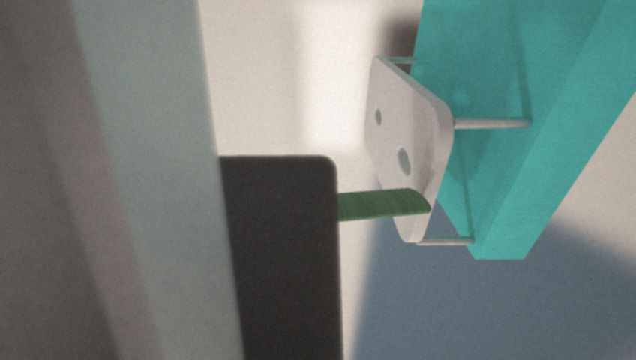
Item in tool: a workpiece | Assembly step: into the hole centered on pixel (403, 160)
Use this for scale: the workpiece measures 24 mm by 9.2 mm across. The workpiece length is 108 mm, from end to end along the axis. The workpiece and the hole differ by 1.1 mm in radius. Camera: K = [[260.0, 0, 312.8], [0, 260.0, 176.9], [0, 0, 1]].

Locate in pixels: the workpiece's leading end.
(417, 199)
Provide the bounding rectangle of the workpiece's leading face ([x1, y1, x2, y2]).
[406, 189, 431, 211]
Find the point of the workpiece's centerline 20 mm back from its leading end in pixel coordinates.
(379, 203)
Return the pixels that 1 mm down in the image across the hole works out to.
1.7
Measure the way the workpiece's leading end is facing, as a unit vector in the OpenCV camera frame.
[0.98, -0.06, 0.19]
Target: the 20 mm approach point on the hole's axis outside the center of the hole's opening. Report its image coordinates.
(369, 160)
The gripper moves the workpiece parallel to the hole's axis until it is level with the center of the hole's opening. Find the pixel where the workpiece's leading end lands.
(422, 199)
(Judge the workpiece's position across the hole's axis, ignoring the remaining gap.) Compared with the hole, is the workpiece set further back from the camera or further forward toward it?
Further forward
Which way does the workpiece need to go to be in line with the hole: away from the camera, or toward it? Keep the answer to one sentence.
It needs to go away from the camera.
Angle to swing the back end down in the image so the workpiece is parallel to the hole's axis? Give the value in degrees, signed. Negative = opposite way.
-3
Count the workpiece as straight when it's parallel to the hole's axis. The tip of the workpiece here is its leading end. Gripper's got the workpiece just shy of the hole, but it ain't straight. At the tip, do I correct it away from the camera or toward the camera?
Toward
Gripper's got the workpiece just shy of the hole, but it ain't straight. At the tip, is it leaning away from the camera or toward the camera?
Away
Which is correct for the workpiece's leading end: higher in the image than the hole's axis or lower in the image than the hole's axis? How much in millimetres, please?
21.3 mm lower
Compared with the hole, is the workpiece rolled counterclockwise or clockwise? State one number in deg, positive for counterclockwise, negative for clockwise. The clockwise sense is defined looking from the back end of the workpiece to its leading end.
+15
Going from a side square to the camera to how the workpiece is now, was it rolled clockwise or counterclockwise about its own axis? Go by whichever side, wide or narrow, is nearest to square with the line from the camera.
Clockwise
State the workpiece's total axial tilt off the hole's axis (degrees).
12
